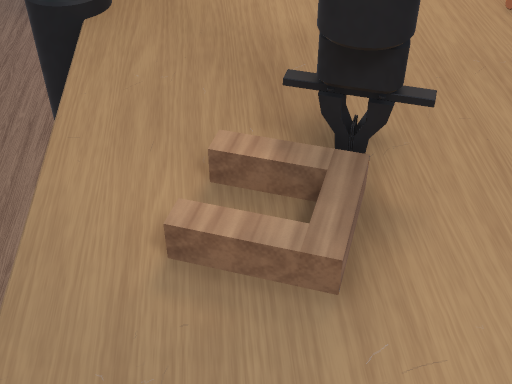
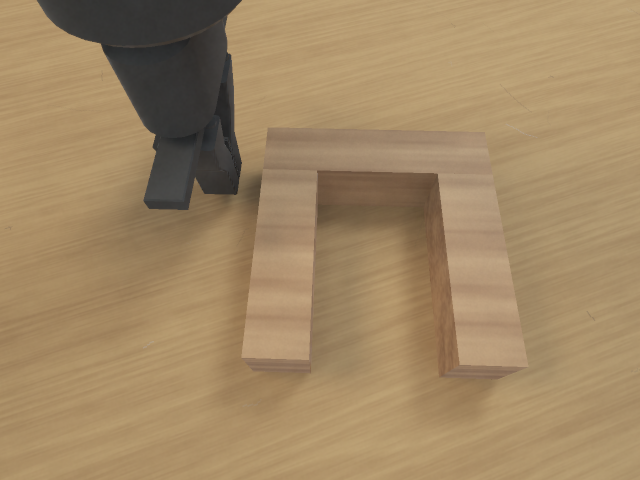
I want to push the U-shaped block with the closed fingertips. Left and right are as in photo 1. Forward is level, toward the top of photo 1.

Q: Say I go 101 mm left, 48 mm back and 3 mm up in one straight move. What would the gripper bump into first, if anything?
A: The U-shaped block
